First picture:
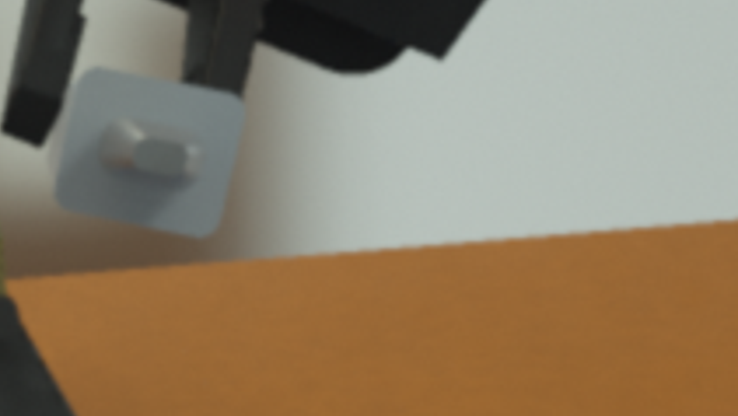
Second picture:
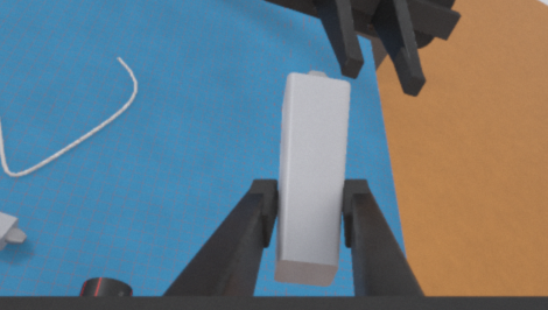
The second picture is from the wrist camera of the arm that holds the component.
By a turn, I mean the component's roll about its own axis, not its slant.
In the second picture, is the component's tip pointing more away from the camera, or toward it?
away
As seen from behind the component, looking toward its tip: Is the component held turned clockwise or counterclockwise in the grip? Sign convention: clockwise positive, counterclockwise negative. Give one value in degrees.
10.8
